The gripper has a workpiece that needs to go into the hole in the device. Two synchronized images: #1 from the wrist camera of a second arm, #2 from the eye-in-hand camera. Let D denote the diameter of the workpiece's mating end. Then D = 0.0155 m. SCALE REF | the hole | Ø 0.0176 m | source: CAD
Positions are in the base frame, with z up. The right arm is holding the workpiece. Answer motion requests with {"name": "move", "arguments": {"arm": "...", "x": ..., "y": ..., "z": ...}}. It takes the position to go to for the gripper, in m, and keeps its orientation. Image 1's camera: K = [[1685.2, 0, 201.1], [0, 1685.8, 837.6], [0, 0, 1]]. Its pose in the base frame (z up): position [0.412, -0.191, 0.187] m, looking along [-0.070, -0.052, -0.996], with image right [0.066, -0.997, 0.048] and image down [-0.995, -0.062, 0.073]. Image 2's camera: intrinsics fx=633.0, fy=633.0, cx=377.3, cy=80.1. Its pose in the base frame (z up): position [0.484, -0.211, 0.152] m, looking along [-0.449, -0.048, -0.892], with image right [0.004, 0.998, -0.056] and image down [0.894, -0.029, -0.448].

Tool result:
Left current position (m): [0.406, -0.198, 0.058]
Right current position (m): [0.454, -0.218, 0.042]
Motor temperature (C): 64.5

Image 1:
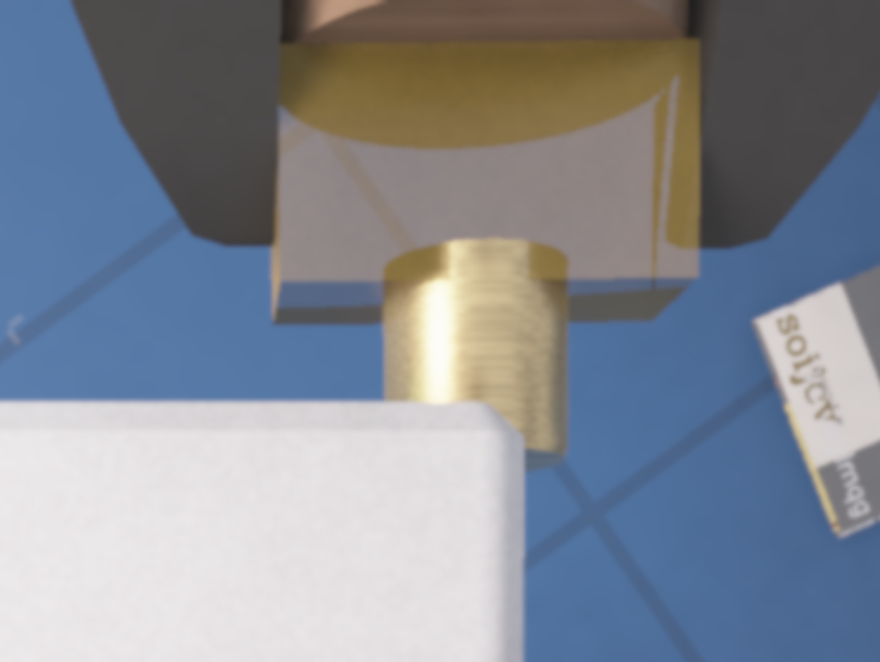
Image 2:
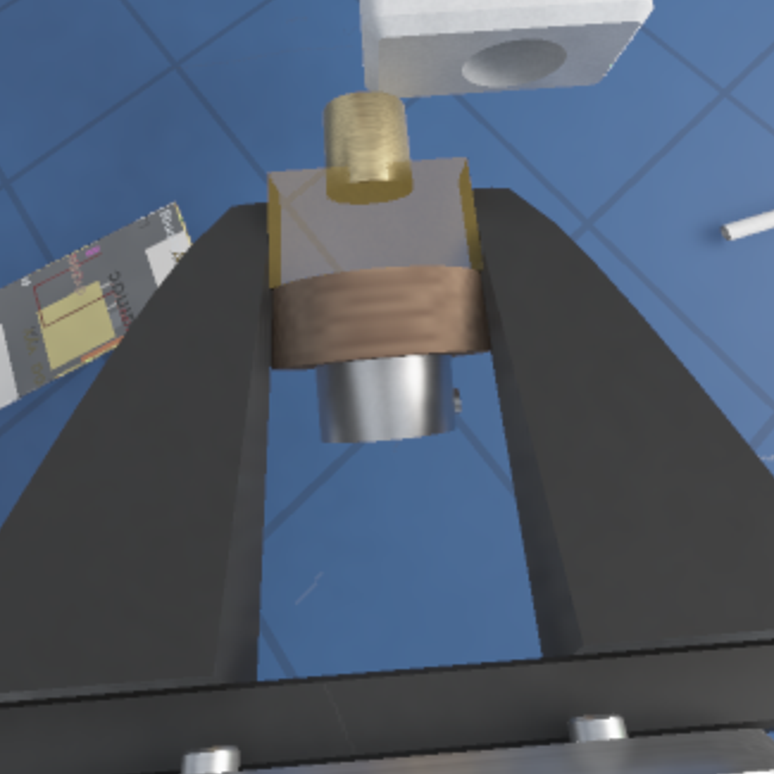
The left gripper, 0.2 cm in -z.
{"name": "move", "arguments": {"arm": "left", "x": 0.406, "y": -0.198, "z": 0.056}}
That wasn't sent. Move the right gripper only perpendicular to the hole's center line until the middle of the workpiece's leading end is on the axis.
{"name": "move", "arguments": {"arm": "right", "x": 0.453, "y": -0.191, "z": 0.054}}
